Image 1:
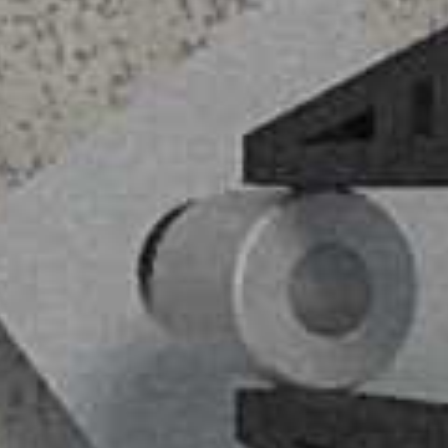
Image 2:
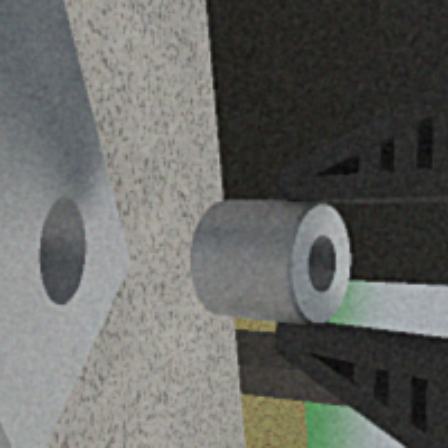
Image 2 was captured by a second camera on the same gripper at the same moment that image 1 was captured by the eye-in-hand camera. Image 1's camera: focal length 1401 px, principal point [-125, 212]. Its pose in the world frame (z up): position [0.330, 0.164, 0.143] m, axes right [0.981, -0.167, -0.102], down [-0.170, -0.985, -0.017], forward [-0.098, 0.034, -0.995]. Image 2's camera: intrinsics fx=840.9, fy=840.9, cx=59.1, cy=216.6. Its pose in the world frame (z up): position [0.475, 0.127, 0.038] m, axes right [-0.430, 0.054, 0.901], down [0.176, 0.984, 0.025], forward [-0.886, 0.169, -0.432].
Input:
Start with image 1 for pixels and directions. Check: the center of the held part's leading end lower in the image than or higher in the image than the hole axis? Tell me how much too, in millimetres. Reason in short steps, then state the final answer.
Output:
Leading end at [236, 281], hole at [216, 274]
Gap along the axis ≈ 26.6 mm
Pushed straight in, it lands at [200, 274]
Its miss has a component of 0.4 px up in the image
Scale that way ≈ 8.68 px/mm
Offset = 0.4 / 8.68 = 0.0 mm
So: 0.0 mm

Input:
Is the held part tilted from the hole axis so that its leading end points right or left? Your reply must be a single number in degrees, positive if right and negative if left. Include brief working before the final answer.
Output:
Leading end at [236, 281]
10 mm back along its center line: [291, 286]
If it were straight, that would be at [253, 285]
The difference has a component of 38.6 px right
At about 11.45 px/mm, that's 38.6 / 11.45 = 3.4 mm
Its tail end leans asin(3.4 / 10) = 20° that way, so its leading end points left
So: -20

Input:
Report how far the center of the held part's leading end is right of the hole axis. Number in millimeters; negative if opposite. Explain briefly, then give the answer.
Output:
Leading end at [236, 281], hole at [216, 274]
Gap along the axis ≈ 26.6 mm
Pushed straight in, it lands at [200, 274]
Its miss has a component of 15.2 px left
Scale that way ≈ 8.84 px/mm
Offset = 15.2 / 8.84 = 1.7 mm
So: -1.7

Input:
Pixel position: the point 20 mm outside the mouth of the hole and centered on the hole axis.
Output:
[243, 280]

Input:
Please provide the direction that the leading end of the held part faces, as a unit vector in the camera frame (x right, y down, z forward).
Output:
[-0.24, 0.00, 0.97]

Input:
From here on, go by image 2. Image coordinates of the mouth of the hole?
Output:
[64, 251]

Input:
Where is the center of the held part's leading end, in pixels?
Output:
[224, 258]

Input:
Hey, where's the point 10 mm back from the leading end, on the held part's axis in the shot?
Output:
[282, 261]

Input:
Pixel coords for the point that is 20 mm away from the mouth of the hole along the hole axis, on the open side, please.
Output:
[179, 256]

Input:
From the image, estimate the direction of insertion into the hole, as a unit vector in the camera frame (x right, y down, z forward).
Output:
[-0.90, -0.02, 0.43]

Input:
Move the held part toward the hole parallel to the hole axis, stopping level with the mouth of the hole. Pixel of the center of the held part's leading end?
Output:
[68, 250]
